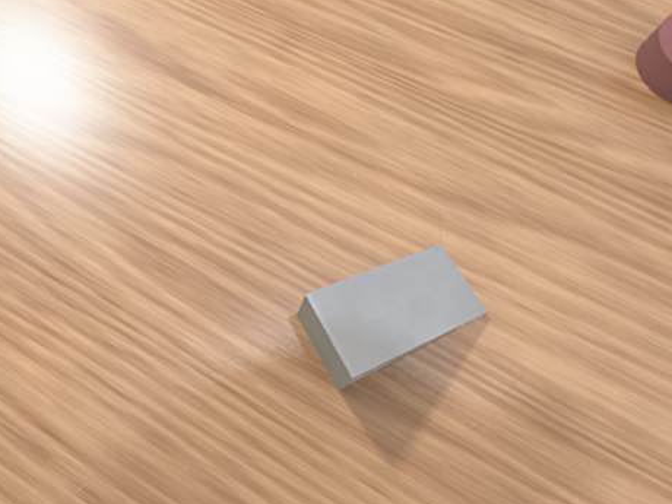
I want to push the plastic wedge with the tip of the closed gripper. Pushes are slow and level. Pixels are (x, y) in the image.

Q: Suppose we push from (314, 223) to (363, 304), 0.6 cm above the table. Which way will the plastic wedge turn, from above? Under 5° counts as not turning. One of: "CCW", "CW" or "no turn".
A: no turn
